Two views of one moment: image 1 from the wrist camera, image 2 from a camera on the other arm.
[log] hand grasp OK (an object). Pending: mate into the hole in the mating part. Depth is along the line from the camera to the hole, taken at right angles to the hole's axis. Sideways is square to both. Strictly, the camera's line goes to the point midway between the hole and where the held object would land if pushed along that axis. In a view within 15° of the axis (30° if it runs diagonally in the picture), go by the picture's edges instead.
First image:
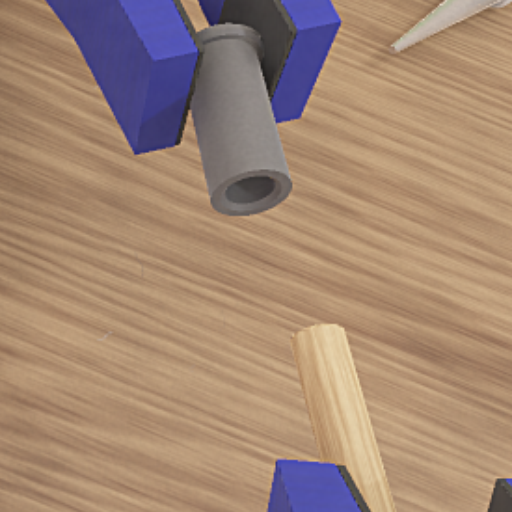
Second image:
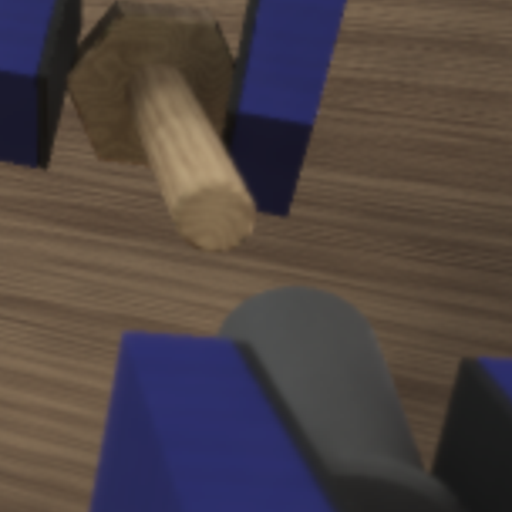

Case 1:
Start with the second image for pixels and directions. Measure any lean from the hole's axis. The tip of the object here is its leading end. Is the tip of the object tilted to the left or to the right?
The tip is tilted to the right.
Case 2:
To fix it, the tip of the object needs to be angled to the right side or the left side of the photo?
It needs to be angled to the left side.
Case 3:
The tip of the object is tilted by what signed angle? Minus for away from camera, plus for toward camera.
+4.1°
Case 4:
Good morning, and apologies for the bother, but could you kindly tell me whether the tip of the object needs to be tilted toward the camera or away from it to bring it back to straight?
Away
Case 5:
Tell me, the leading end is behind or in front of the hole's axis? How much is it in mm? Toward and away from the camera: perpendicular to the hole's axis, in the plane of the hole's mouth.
In front, 1.9 mm
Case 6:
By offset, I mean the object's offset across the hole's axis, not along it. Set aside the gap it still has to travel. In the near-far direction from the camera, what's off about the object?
It's too near the camera.
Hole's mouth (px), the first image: [251, 193]
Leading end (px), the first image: [315, 332]
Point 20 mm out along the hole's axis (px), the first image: [280, 314]
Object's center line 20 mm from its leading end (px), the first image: [356, 480]
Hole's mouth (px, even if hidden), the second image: [295, 354]
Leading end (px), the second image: [215, 217]
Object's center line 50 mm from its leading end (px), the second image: [150, 77]
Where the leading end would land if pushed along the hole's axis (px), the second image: [242, 340]
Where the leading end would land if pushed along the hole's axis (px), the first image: [278, 190]
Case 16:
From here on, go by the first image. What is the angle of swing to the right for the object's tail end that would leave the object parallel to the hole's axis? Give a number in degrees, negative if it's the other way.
-0.5
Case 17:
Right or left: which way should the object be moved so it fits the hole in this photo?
left
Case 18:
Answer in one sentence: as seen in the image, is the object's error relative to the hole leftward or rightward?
Its error is rightward.
